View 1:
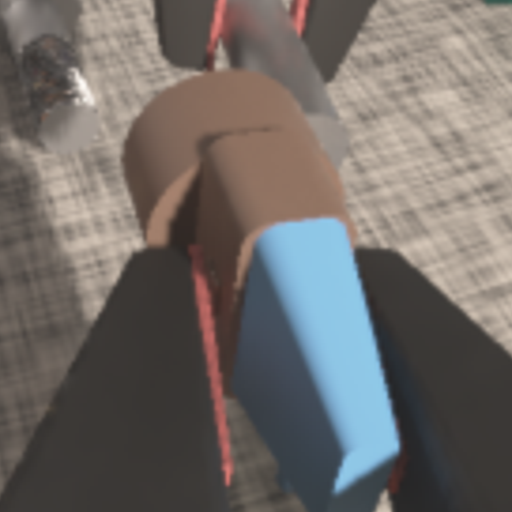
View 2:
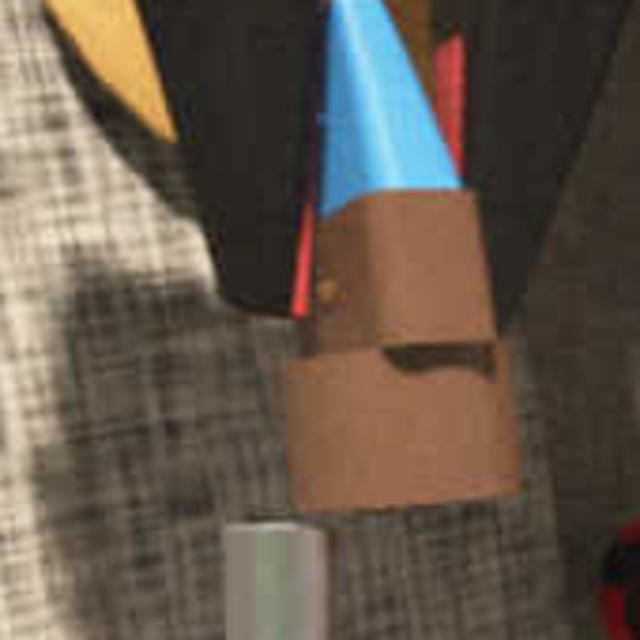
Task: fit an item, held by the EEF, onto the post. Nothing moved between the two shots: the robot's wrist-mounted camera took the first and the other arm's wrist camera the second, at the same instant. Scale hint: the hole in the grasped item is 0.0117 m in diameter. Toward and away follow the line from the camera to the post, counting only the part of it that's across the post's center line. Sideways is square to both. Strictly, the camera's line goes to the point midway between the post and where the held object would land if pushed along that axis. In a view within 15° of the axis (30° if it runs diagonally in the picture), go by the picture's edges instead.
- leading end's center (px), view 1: [213, 148]
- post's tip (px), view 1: [307, 150]
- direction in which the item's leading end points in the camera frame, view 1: [-0.16, -0.63, 0.76]
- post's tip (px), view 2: [279, 526]
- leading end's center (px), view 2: [408, 501]
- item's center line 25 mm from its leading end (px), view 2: [377, 254]
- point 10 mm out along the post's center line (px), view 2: [275, 425]
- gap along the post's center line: 2 mm
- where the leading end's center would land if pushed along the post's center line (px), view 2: [408, 525]
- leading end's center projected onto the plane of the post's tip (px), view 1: [210, 136]
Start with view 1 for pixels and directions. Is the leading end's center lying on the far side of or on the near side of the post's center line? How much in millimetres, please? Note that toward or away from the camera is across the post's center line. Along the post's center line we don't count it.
7 mm to the near side
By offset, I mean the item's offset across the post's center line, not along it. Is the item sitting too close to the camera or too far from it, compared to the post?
Too close
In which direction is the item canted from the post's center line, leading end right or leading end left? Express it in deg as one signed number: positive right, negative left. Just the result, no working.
-4
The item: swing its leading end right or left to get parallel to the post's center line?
right
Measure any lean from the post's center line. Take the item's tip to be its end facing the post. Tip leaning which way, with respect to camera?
Toward the camera.
